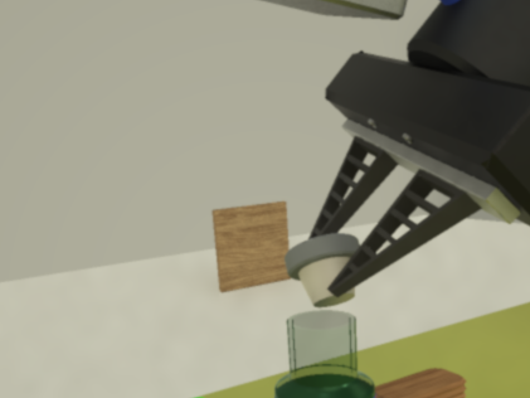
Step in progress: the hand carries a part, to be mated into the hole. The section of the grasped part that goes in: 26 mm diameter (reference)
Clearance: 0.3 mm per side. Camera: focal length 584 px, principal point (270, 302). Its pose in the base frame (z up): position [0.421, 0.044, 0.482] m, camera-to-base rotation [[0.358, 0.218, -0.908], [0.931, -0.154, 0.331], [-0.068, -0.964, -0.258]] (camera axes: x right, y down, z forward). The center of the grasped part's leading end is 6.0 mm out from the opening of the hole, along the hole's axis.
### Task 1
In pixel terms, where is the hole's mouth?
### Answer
(321, 319)
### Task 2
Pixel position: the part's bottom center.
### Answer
(334, 300)
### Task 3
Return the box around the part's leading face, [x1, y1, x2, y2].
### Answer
[313, 293, 354, 307]
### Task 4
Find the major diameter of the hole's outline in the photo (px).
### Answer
58 px
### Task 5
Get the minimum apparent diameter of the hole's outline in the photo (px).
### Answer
17 px
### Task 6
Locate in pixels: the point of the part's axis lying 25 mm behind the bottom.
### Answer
(321, 251)
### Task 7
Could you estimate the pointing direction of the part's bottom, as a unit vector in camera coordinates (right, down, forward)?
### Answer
[0.21, 0.94, -0.26]
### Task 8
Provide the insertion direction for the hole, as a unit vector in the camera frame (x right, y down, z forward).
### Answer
[0.07, 0.96, 0.26]
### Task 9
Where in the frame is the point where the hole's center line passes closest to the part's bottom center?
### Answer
(320, 306)
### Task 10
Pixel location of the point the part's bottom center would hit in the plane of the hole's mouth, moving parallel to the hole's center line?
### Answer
(334, 313)
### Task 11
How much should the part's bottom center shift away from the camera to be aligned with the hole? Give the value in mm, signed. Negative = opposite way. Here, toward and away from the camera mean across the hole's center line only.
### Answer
-10
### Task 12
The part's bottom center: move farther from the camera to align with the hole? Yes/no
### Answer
No
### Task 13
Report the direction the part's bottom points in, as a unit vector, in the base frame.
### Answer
[0.52, -0.03, -0.85]
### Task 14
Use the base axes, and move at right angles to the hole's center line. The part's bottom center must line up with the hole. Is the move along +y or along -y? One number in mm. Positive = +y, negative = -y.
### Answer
-10
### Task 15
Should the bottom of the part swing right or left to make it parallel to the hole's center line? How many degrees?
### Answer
Left, 11 deg
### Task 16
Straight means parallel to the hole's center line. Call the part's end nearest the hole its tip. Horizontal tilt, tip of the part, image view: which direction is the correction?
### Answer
Left
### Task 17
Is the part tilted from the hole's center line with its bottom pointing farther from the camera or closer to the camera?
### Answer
Closer
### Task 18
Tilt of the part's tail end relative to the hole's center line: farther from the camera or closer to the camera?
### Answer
Farther
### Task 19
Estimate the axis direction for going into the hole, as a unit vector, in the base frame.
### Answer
[0.00, 0.00, -1.00]
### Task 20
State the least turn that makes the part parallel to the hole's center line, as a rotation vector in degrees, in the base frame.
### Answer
[2, 31, 0]
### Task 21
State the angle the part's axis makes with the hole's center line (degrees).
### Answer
31 deg
